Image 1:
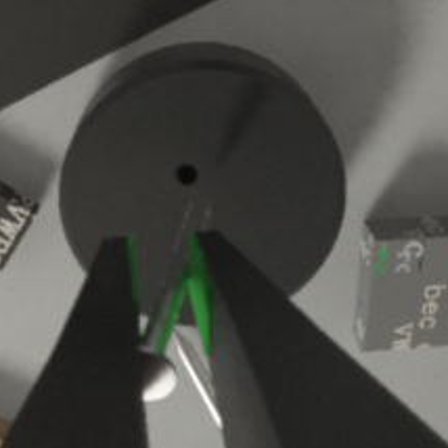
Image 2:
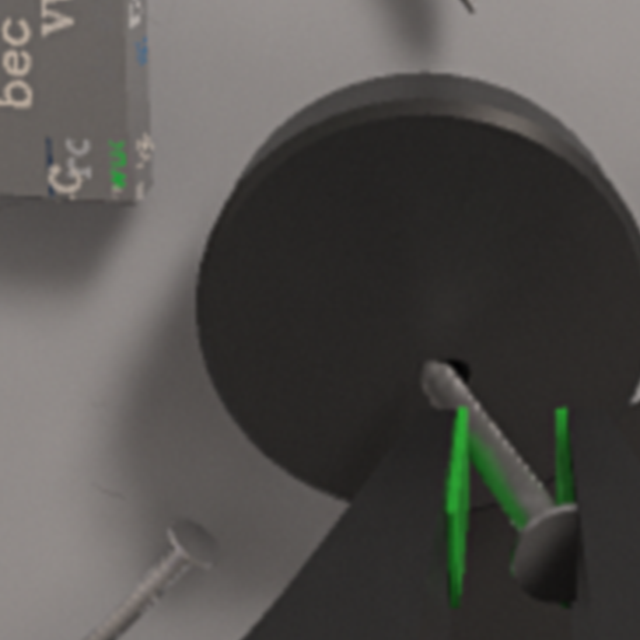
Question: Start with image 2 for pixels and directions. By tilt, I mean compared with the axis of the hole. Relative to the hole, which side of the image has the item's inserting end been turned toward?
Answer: Left
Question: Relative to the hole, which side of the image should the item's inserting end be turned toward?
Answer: Right
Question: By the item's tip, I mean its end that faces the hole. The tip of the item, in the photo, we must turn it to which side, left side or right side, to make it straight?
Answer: right
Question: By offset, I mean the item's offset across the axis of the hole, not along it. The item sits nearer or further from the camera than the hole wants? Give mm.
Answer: Nearer, 3 mm.
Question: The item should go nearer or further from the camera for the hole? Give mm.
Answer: Further, 3 mm.
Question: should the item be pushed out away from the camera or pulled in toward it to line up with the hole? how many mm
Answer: pushed out away from the camera, 3 mm
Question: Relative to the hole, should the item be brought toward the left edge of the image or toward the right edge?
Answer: It should be brought toward the right edge.
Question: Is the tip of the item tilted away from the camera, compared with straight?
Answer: Yes
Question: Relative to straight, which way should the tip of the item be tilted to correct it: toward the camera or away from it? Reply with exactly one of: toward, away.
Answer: toward
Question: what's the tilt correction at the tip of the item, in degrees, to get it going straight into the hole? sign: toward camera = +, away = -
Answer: +5°
